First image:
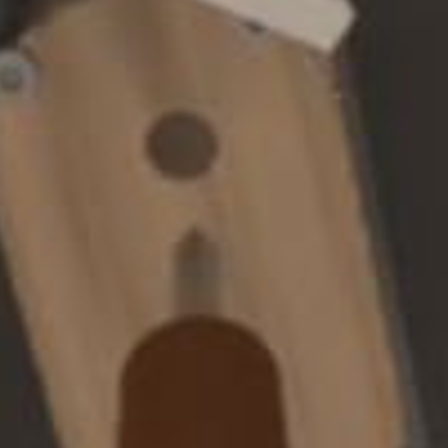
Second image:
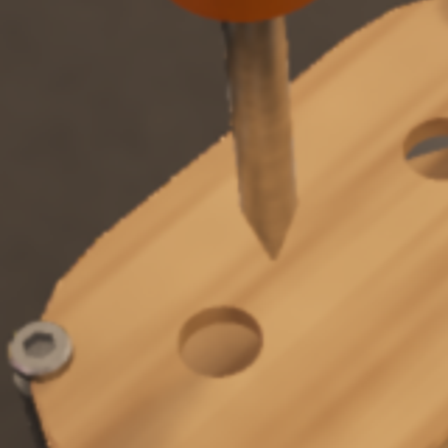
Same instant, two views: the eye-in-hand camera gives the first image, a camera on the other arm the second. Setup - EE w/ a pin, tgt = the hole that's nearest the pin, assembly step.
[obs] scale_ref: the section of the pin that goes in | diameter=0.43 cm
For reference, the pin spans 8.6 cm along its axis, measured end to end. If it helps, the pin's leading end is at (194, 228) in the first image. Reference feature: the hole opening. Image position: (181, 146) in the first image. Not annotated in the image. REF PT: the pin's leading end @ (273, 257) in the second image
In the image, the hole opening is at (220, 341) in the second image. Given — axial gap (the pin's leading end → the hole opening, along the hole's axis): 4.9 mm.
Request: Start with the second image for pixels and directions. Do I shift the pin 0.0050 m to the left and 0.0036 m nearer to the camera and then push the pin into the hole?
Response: Yes. It's already straight, so go ahead.
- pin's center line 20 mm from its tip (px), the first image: (198, 321)
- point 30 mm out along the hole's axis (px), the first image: (184, 271)
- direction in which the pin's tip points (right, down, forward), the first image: [0.01, -0.52, 0.85]
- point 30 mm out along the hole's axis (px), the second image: (177, 84)
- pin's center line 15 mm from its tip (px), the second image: (262, 128)
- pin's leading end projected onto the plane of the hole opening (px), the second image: (278, 295)
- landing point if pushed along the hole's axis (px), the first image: (194, 209)
